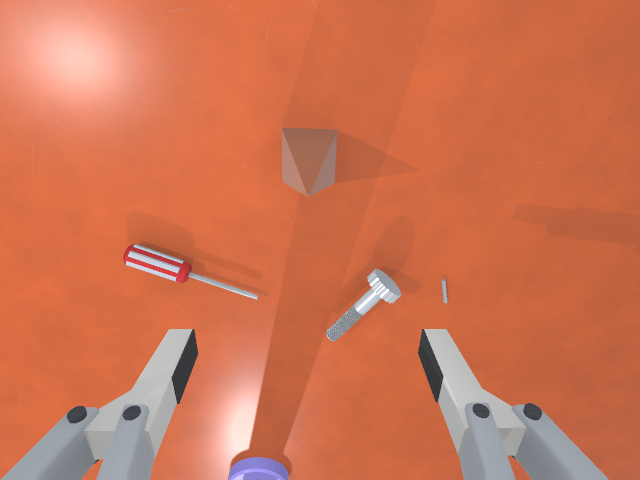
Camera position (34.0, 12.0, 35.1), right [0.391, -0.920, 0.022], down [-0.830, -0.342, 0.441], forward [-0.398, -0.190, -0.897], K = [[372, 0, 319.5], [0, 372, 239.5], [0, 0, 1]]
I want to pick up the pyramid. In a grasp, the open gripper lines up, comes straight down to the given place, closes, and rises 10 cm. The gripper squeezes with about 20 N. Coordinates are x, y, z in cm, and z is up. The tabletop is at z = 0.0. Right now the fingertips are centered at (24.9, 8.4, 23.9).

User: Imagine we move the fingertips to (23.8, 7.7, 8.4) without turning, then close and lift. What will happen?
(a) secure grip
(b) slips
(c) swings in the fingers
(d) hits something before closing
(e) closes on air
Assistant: e

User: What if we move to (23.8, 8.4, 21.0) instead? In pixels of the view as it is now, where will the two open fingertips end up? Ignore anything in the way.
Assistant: (207, 315) and (391, 315)

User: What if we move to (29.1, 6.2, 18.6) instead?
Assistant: (293, 215) and (472, 216)

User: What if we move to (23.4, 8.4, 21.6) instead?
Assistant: (202, 330) and (390, 330)

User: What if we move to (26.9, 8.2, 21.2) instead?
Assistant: (229, 265) and (429, 266)

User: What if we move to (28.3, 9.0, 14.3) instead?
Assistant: (246, 181) and (394, 183)

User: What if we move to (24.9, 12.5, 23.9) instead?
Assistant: (83, 308) and (321, 308)

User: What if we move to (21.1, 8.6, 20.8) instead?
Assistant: (189, 352) and (361, 352)
